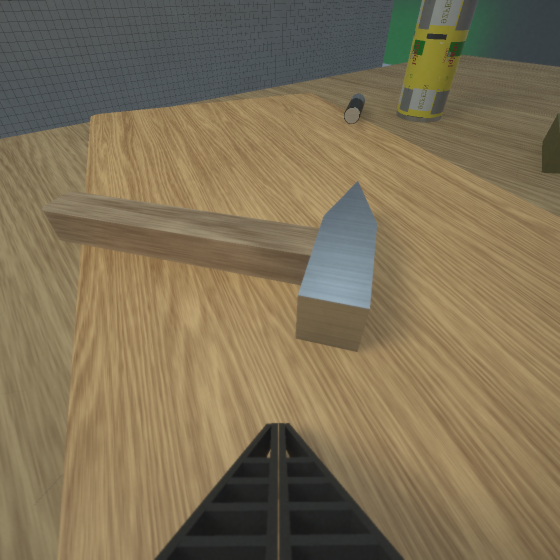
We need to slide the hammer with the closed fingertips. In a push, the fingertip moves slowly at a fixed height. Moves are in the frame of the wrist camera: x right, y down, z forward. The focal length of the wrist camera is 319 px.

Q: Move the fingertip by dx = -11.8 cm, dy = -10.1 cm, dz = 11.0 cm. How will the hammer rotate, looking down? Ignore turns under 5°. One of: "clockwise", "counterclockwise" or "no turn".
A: clockwise

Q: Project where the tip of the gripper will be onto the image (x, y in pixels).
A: [104, 206]

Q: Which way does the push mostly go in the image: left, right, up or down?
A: up

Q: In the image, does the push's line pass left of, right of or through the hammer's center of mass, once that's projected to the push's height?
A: Left of it
